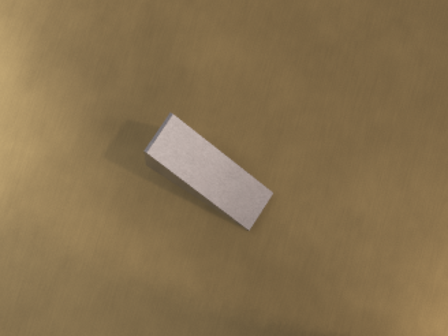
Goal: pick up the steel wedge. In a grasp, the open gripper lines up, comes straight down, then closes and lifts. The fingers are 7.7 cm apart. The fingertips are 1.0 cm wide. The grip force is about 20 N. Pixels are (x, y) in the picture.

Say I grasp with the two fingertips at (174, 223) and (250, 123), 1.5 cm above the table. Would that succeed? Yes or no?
Yes
